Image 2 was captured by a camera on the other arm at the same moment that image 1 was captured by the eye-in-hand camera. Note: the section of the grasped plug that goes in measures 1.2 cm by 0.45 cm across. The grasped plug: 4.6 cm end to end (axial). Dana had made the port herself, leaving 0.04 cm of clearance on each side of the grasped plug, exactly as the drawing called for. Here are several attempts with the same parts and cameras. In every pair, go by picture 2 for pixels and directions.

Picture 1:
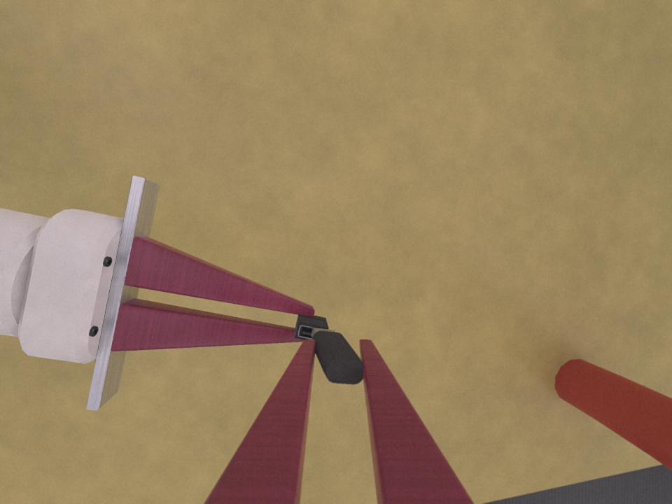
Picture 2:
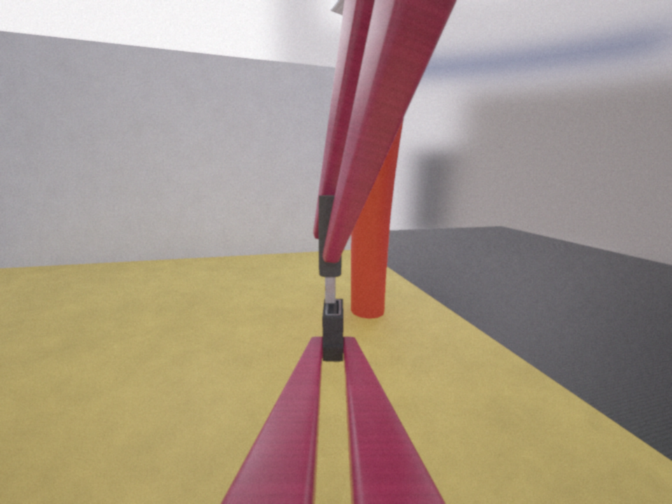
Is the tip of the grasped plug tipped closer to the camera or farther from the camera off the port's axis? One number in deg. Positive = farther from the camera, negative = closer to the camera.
-8

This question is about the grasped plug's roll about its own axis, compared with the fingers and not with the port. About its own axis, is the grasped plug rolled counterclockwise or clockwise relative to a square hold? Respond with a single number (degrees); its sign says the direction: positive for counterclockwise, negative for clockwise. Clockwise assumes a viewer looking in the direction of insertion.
-11

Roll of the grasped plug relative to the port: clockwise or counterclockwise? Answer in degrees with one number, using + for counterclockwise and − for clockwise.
3

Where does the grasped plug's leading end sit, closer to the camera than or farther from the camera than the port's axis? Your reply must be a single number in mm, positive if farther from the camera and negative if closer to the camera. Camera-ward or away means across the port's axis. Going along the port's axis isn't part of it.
6

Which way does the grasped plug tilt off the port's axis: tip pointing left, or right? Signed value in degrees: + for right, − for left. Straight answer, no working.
0
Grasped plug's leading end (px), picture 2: [329, 298]
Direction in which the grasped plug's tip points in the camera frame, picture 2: [0.00, 0.98, 0.20]

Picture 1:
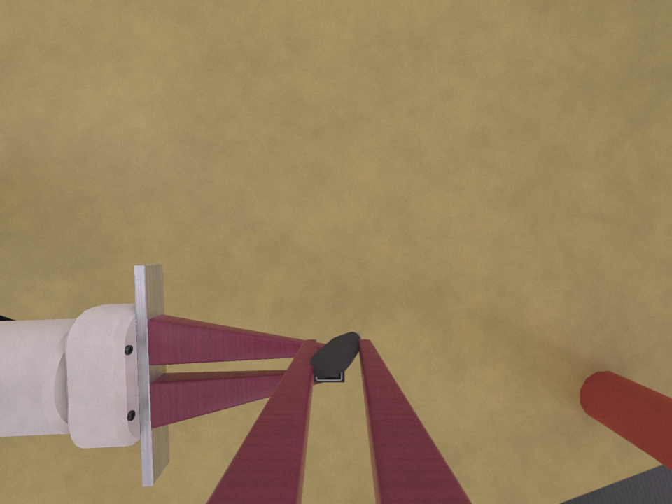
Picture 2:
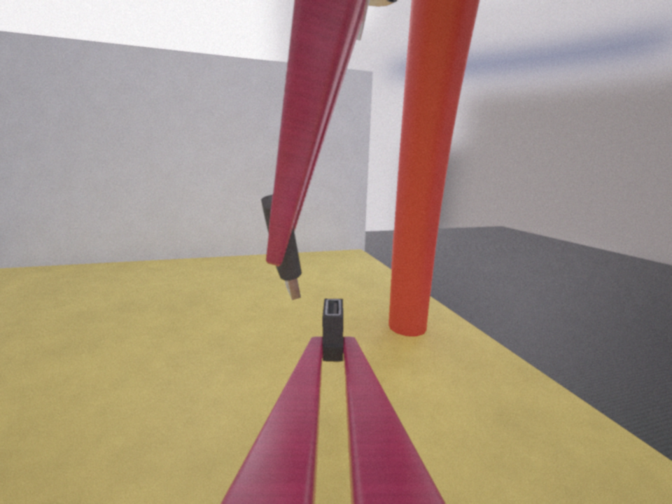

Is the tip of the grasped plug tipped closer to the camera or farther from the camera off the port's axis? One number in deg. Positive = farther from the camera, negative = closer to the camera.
12

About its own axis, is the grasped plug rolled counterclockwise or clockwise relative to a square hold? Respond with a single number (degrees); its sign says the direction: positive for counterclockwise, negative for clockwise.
21

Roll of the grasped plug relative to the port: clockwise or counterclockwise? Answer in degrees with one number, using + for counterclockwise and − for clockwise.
21

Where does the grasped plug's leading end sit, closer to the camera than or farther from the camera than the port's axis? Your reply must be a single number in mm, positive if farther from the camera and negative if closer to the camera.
13

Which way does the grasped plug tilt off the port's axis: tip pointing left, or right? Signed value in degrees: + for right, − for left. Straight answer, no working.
6
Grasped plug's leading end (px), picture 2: [293, 292]
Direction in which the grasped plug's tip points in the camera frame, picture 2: [0.10, 0.85, 0.52]

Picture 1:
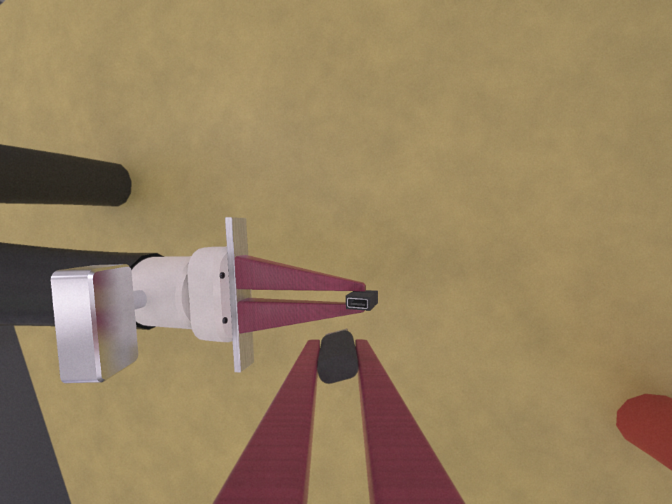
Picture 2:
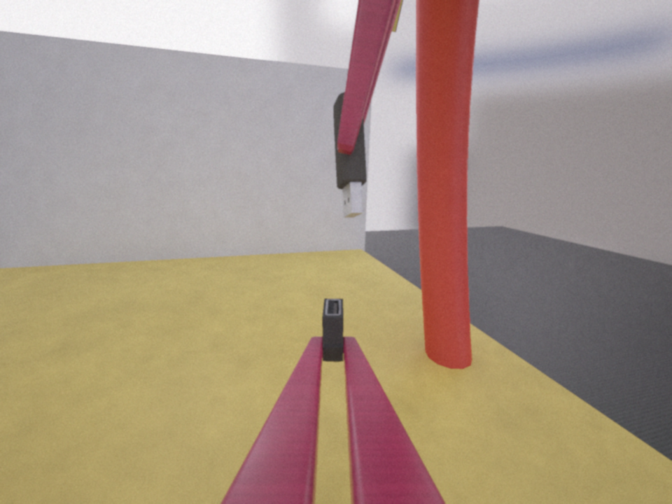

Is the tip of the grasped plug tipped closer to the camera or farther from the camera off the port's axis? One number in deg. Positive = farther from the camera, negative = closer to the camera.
-21

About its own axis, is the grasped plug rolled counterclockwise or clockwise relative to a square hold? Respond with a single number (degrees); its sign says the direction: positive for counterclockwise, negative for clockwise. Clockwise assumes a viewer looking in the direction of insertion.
15

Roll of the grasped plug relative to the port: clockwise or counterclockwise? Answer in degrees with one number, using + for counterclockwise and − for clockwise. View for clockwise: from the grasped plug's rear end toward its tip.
15

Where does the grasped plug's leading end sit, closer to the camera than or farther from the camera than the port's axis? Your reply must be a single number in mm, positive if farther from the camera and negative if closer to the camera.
1

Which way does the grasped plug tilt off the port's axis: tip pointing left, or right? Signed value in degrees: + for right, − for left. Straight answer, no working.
3
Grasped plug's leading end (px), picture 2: [352, 215]
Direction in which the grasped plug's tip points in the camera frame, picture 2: [0.05, 1.00, -0.02]

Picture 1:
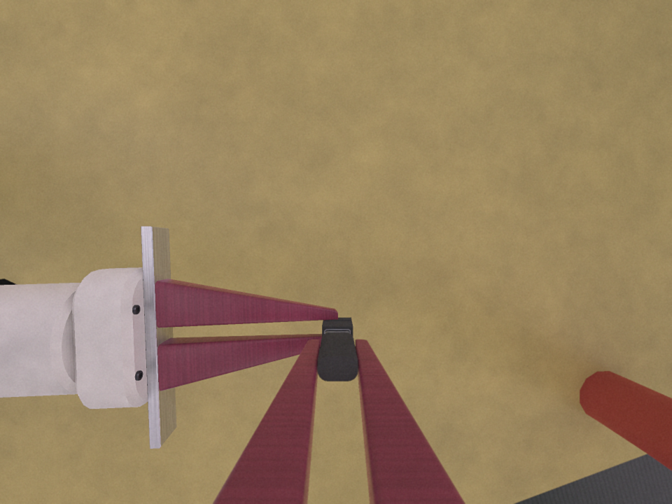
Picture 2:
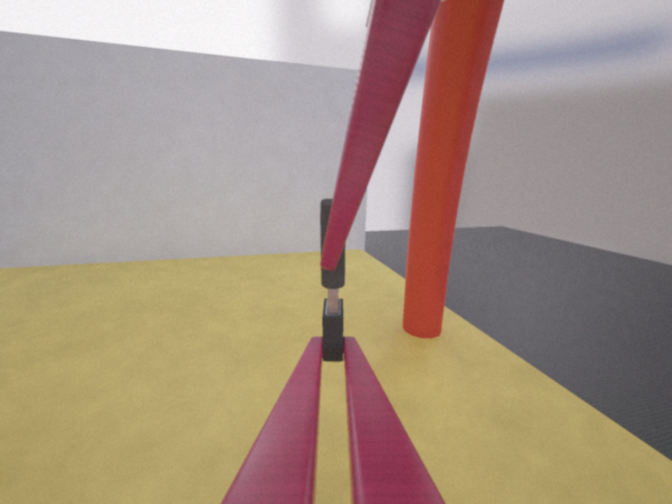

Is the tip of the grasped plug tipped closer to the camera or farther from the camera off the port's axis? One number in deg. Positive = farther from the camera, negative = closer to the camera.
0

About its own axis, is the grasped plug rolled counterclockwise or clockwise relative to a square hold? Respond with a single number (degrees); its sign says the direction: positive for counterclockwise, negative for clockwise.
0

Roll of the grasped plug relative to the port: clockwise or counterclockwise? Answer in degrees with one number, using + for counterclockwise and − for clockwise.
0

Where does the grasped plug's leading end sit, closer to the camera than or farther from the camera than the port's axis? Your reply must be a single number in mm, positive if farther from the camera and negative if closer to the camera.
0

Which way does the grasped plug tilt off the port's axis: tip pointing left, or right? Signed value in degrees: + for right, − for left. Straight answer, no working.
0
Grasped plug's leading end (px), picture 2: [333, 306]
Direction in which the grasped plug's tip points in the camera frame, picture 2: [0.00, 0.94, 0.33]
